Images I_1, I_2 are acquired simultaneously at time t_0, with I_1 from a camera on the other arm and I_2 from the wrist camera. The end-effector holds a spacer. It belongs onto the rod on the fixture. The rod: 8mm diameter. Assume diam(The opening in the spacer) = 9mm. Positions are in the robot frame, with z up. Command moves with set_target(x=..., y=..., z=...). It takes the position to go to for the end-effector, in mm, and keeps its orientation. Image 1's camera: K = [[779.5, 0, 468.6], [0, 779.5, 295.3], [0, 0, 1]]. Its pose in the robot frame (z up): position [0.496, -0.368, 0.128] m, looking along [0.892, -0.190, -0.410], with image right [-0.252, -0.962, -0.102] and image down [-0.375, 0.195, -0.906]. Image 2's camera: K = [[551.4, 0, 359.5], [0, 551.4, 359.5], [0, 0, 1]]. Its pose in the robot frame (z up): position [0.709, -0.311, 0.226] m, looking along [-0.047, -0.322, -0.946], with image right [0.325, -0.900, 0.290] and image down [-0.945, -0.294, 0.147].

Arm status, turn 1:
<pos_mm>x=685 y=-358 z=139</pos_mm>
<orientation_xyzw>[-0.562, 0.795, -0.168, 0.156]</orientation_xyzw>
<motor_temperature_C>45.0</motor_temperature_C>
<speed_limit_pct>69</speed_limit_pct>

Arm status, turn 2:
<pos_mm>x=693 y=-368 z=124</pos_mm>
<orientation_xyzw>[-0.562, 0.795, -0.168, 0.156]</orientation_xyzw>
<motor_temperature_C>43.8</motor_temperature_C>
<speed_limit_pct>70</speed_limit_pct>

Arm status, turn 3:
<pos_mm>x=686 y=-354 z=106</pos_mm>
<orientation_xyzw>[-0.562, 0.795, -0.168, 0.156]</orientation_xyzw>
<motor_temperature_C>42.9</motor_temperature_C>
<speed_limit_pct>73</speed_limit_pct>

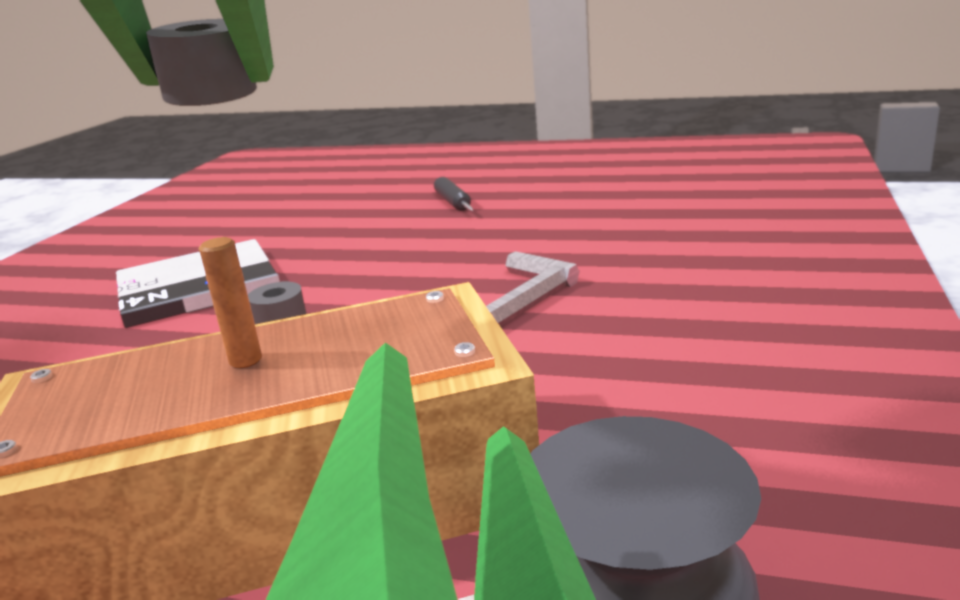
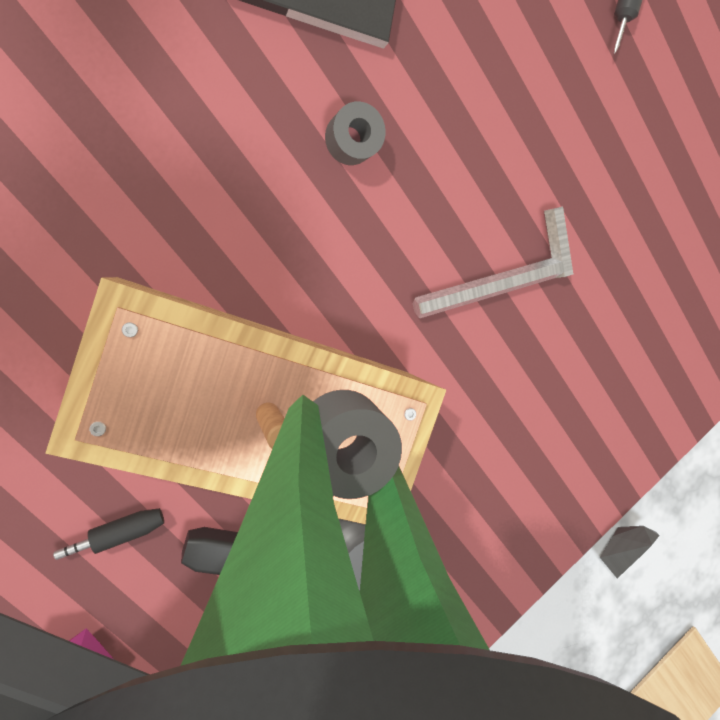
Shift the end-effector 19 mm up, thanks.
set_target(x=686, y=-354, z=125)
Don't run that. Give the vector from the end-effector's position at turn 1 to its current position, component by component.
x=1 y=4 z=-33
